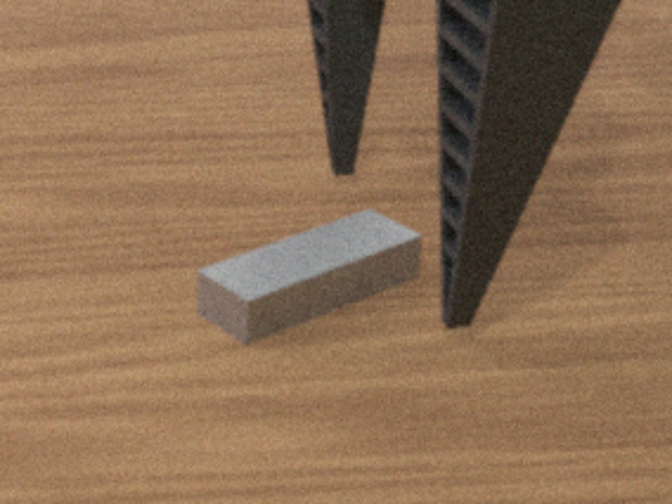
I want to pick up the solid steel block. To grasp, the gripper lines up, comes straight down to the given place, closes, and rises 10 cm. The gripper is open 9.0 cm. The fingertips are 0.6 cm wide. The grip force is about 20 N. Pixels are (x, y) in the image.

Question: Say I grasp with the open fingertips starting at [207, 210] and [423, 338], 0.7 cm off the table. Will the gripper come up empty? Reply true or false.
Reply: false
